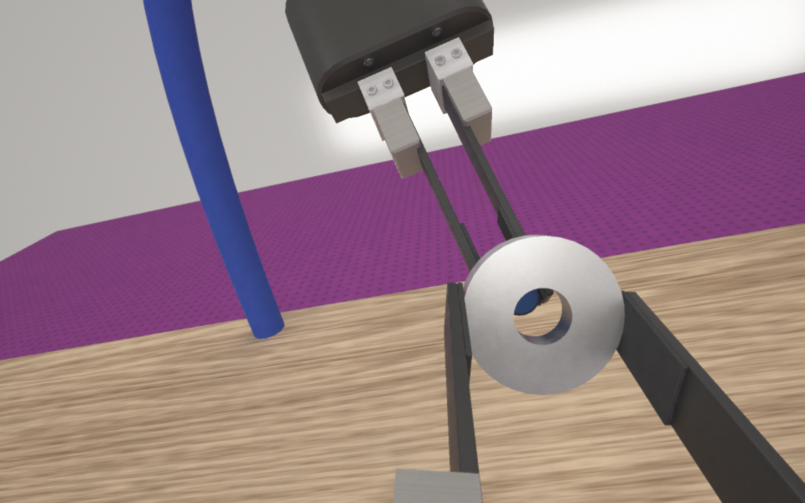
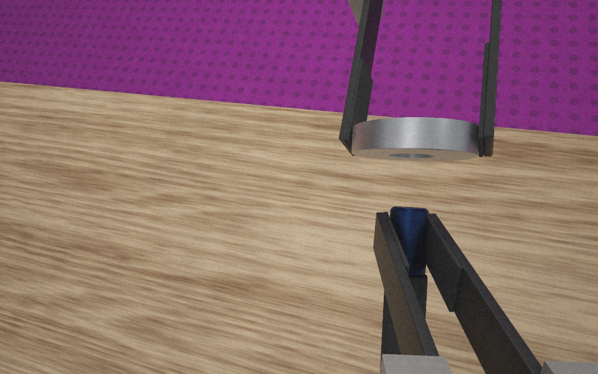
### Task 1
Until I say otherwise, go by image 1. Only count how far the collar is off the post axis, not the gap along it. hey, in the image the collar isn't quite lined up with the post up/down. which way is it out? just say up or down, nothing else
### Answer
down
